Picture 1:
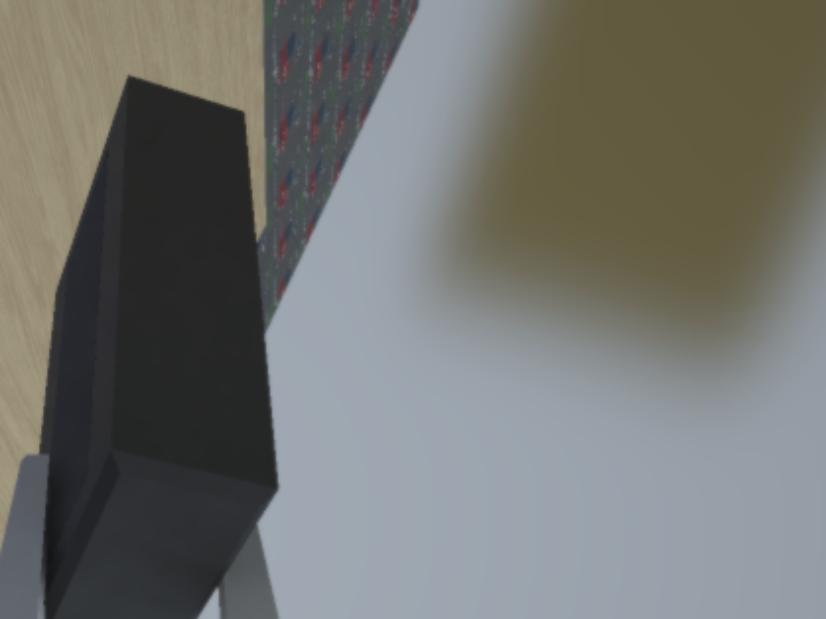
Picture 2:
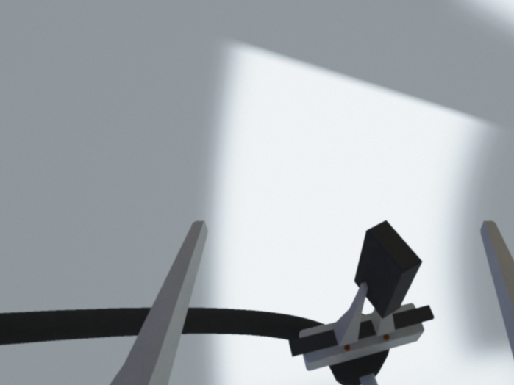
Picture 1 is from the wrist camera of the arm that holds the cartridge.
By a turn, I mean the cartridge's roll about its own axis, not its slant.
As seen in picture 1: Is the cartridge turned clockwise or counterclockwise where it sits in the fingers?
clockwise

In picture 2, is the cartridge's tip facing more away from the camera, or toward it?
toward
